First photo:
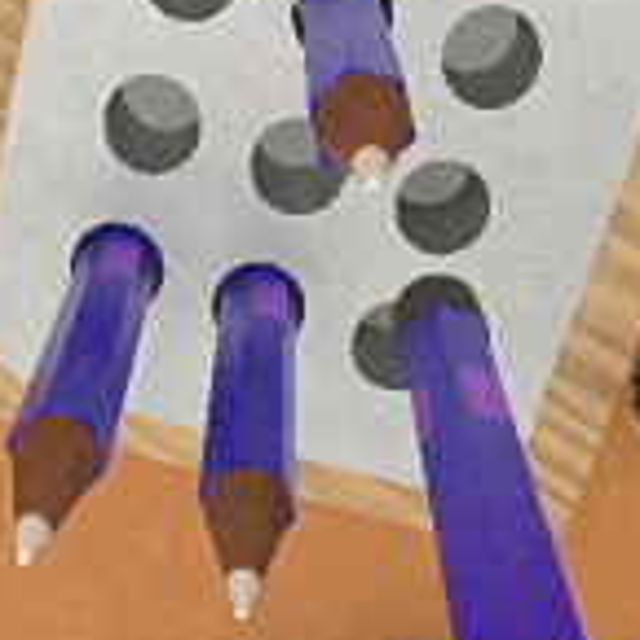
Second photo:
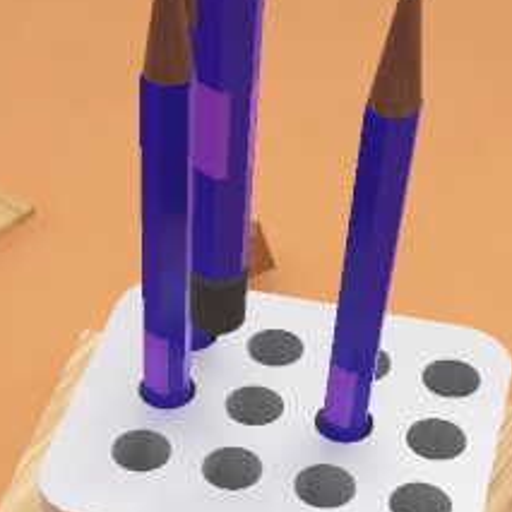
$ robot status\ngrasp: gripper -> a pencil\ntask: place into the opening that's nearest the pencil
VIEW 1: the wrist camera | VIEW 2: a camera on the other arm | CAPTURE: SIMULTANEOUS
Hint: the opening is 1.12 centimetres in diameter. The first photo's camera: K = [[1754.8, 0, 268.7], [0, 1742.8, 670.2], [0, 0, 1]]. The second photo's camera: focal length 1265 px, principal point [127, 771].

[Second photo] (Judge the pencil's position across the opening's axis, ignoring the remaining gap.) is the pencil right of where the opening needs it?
no

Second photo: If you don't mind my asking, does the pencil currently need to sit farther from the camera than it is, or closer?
closer
